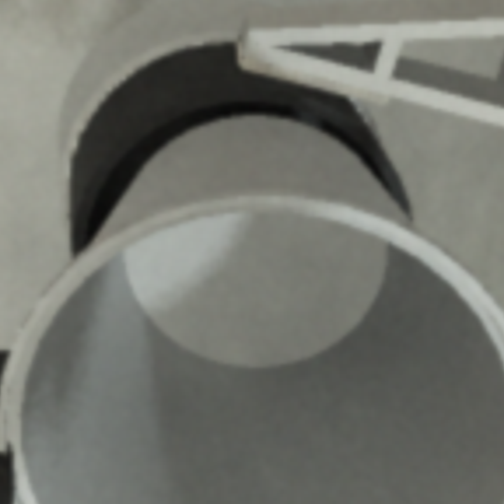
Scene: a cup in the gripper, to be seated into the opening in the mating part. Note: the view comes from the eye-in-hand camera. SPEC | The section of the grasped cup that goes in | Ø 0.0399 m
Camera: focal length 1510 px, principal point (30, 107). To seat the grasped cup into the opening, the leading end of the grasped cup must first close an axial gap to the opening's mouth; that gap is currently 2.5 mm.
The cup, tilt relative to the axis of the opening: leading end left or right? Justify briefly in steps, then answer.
Leading end at (254, 246)
50 mm back along its center line: (262, 415)
If it were straight, that would be at (313, 421)
The difference has a component of 46.6 px left
At about 8.81 px/mm, that's 46.6 / 8.81 = 5.3 mm
Its rear end leans asin(5.3 / 50) = 6° that way, so its leading end points right
Answer: right
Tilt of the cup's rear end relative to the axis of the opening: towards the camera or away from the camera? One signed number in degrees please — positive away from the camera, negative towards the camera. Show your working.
If it were straight, the cup would be seen about 25° from end-on
It's seen about 23° from end-on
Its rear end leans 25 - 23 = 2° towards the camera, so its leading end points away from the camera
Answer: -2
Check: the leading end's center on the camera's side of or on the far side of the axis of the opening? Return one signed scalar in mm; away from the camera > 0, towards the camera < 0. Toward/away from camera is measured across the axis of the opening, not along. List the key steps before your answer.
Leading end at (254, 246), opening at (242, 251)
Gap along the axis ≈ 2.5 mm
Pushed straight in, it lands at (251, 239)
Its miss has a component of 8.6 px towards the camera
Scale that way ≈ 6.23 px/mm
Offset = 8.6 / 6.23 = 1.4 mm
Answer: -1.4
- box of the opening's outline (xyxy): [85, 102, 400, 391]
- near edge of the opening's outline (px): (195, 109)
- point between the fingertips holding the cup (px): (259, 366)
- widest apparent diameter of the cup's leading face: 276 px
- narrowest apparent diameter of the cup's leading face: 252 px
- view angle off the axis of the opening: 25°
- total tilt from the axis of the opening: 7°
